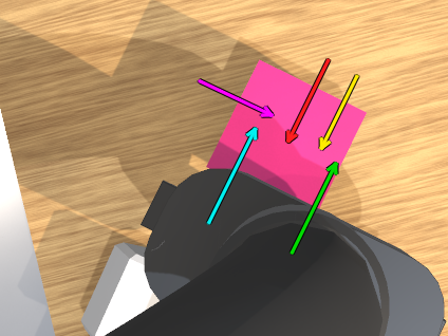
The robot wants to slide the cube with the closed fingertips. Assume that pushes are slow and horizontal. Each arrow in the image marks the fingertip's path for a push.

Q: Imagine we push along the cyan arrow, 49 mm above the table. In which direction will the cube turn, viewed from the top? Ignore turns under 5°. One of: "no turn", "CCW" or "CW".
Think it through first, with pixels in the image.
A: The push goes from (208, 222) to (255, 129).
In the image, it goes mostly up.
The center of mass is at (286, 141).
The push's line passes left of the center of mass.
Pushing up, left of the center of mass, turns it clockwise.
Answer: CW
